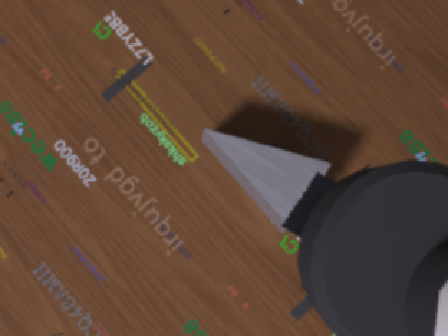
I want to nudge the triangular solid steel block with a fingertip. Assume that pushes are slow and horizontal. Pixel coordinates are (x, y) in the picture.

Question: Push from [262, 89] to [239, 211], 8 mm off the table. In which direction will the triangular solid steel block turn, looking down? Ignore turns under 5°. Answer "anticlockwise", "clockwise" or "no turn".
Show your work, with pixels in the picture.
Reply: In the picture, it goes mostly down.
The center of mass is at [271, 177]. Projected to the push's height, it's at [268, 180].
The push's line passes left of the center of mass.
Pushing down, left of the center of mass, turns it counterclockwise.
Answer: anticlockwise
